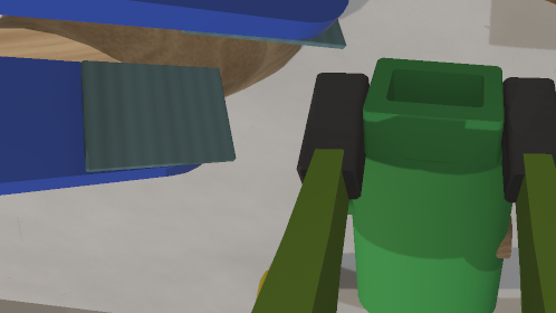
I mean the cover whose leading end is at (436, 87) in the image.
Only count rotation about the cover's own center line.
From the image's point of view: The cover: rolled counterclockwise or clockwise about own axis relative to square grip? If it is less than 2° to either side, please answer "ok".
clockwise

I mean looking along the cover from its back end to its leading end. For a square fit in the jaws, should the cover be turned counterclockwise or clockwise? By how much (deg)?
4° clockwise
